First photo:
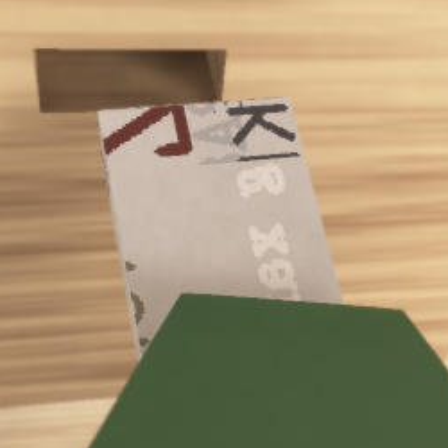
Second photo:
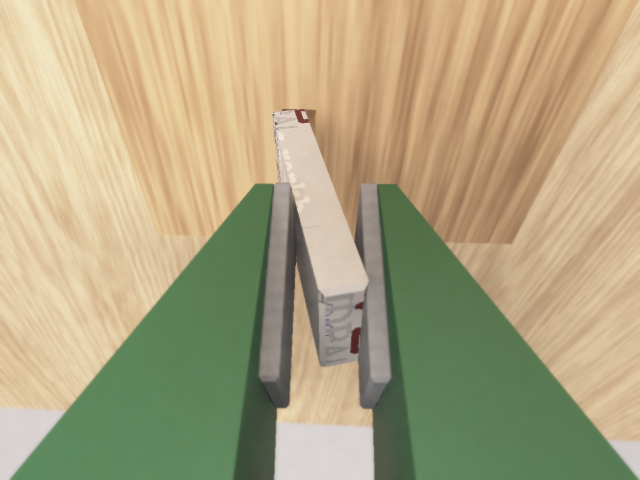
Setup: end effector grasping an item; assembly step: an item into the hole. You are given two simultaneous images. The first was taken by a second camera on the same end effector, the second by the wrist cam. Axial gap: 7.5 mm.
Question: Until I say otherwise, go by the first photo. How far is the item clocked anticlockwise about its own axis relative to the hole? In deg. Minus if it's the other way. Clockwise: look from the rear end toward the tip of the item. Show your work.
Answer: Across its tip, its midline runs from (106, 127) to (274, 114)
Matched to the hole, that would run from (106, 125) to (274, 116)
So it's rolled about 2° anticlockwise
So: +2
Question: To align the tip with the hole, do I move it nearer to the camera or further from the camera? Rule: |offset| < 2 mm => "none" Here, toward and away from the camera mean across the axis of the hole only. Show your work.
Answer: The first photo: tip at (192, 120), hole at (132, 81)
The second photo: tip at (290, 148), hole at (299, 146)
Let g be the gap along the axis, d the offset away from the first photo's camera, and s the offset to the right in the first photo
s ≈ 4.8 mm
In the first photo it looks 3.9 mm out along the axis: 0.59 g + 0.8 d - 0.04 s = 3.9
In the second photo it looks 0.6 mm out along the axis: 0.57 g - 0.21 d - 0.79 s = 0.6
Solving: g = 7.5 mm, d = -0.4 mm
So: none
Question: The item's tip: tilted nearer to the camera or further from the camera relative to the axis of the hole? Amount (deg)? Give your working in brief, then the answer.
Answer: If it were straight, the item would be seen about 40° from end-on
It's seen about 52° from end-on
Its rear end leans 52 - 40 = 12° further from the camera, so its tip points nearer to the camera
So: Nearer, 12°
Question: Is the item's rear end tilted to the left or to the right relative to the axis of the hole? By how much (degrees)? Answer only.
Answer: 0°
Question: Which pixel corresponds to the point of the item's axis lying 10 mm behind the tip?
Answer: (213, 214)
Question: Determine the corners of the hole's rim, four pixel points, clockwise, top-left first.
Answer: (31, 48), (227, 49), (220, 110), (40, 113)
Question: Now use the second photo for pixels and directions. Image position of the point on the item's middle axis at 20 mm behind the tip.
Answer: (308, 213)
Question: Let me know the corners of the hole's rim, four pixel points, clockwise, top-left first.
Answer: (281, 108), (315, 109), (314, 179), (284, 178)
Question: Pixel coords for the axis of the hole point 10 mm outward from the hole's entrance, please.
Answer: (296, 175)
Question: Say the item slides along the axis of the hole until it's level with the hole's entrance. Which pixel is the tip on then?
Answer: (292, 127)
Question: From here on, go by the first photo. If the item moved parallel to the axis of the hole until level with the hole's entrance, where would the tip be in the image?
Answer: (180, 68)
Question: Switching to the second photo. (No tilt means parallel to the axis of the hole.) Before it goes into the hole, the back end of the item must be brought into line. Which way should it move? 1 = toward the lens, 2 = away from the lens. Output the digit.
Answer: 2
